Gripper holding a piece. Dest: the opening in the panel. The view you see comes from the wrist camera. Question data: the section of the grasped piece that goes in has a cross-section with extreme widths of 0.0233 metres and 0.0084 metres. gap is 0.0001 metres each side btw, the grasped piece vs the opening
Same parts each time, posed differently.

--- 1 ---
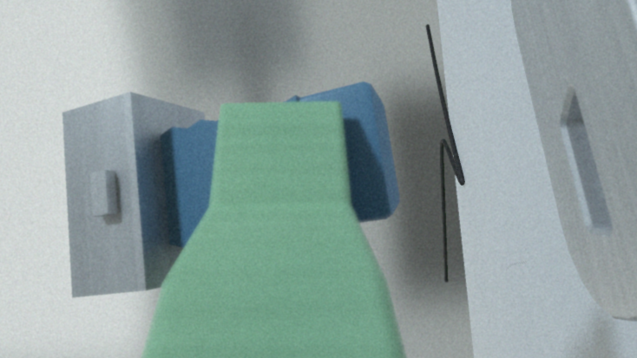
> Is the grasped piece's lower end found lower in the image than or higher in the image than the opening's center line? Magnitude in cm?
0.50 cm higher

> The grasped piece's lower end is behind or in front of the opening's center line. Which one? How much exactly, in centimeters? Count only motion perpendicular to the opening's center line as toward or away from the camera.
0.04 cm behind

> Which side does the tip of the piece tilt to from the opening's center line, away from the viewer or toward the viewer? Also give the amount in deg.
13.9 degrees toward

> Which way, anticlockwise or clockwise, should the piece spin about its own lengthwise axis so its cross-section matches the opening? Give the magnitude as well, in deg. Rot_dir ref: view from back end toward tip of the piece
15.9 degrees anticlockwise
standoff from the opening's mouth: 2.99 cm

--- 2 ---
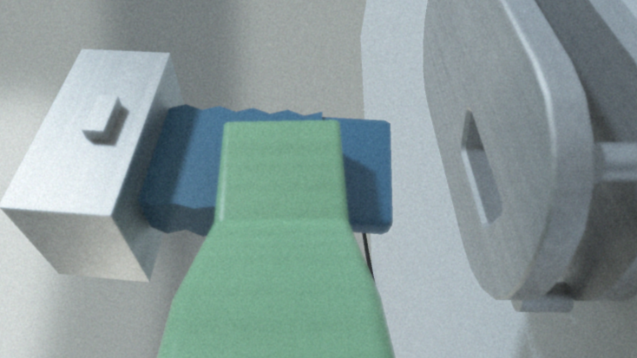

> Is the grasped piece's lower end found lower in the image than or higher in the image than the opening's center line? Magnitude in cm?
0.21 cm lower

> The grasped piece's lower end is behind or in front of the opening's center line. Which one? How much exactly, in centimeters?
0.26 cm behind

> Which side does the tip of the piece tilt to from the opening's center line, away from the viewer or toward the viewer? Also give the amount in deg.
3.1 degrees toward

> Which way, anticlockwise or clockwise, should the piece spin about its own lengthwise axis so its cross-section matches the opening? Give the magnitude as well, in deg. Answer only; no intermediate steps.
6.2 degrees anticlockwise
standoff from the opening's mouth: 1.53 cm

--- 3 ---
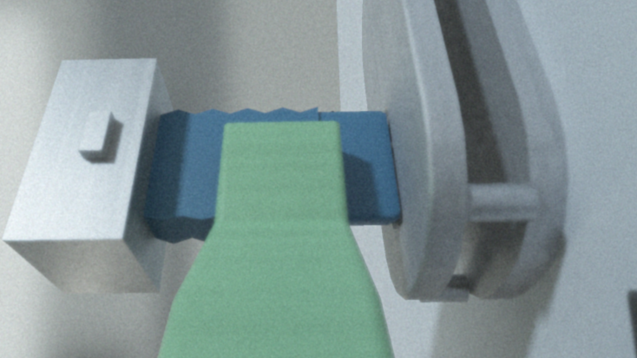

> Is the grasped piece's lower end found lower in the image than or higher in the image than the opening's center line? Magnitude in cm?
0.00 cm

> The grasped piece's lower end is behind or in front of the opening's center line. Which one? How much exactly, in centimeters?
0.00 cm

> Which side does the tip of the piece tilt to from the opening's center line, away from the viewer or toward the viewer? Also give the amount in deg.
0.0 degrees

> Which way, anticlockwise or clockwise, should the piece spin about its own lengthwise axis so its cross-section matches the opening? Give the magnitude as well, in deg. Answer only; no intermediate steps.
0.0 degrees
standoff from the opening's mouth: 0.02 cm

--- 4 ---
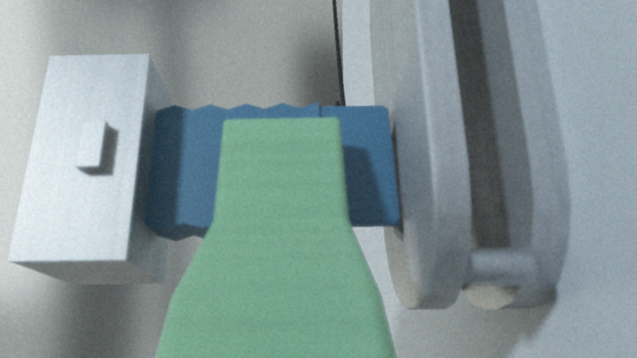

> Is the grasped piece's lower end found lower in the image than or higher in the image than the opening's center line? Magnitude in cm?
0.14 cm higher

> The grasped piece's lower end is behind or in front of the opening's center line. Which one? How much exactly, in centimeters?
0.15 cm in front

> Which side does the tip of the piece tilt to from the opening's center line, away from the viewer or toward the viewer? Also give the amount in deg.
0.0 degrees

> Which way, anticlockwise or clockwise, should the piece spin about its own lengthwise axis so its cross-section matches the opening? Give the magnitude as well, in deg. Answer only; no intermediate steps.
5.6 degrees clockwise
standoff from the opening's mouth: 0.10 cm

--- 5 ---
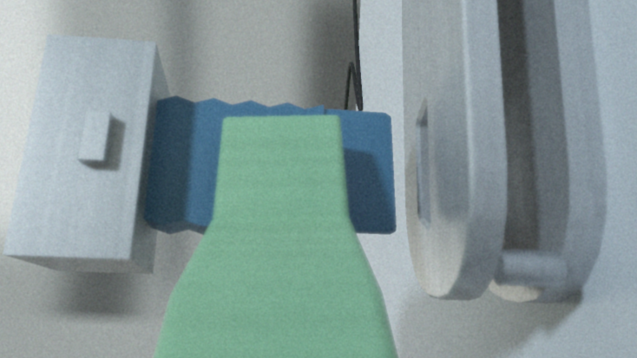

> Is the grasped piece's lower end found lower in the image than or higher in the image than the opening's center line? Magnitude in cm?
0.24 cm lower

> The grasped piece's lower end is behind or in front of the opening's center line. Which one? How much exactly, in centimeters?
0.04 cm behind

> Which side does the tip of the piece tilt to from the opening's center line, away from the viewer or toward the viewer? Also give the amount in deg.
6.7 degrees away

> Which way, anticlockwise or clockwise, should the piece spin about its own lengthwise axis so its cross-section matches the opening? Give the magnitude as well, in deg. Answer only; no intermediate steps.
6.8 degrees clockwise
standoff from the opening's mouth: 0.64 cm

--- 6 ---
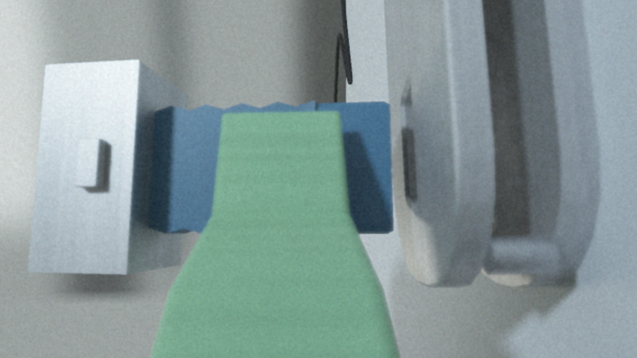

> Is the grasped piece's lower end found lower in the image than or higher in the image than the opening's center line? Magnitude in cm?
0.39 cm lower

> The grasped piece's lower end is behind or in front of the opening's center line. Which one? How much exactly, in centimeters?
0.04 cm in front

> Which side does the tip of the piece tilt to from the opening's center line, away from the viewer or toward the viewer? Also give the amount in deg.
8.4 degrees toward

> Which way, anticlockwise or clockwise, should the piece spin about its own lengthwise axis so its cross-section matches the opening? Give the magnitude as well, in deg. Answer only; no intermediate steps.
0.3 degrees clockwise
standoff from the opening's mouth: 0.32 cm

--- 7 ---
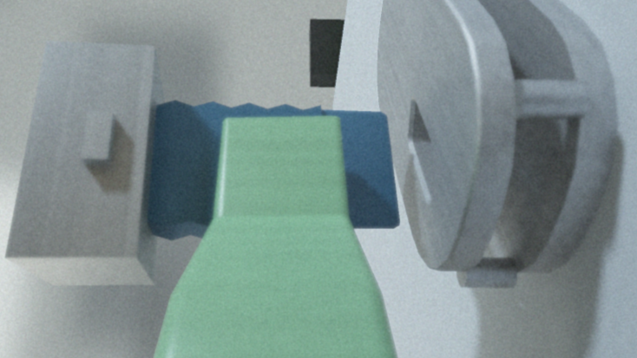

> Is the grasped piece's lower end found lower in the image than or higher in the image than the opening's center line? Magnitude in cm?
0.45 cm lower

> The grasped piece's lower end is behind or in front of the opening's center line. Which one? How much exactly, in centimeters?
0.49 cm behind

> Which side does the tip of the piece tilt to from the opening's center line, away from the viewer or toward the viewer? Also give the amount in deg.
7.3 degrees away

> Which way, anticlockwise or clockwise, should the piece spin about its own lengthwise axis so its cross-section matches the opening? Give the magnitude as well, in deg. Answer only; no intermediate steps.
30.4 degrees anticlockwise
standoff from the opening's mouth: 0.53 cm

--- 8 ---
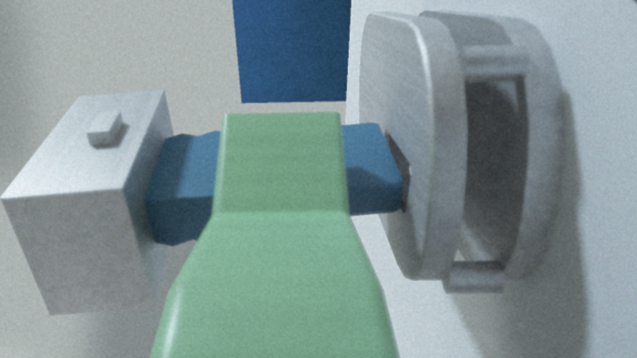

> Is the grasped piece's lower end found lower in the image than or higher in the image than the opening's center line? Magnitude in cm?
0.05 cm higher

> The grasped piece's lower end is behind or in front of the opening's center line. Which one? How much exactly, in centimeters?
0.22 cm behind

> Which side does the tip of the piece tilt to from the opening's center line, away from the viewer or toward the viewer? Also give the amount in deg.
0.6 degrees away

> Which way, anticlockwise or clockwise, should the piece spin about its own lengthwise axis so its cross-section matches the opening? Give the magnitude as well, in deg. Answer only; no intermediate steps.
13.1 degrees anticlockwise
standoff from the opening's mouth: 0.07 cm
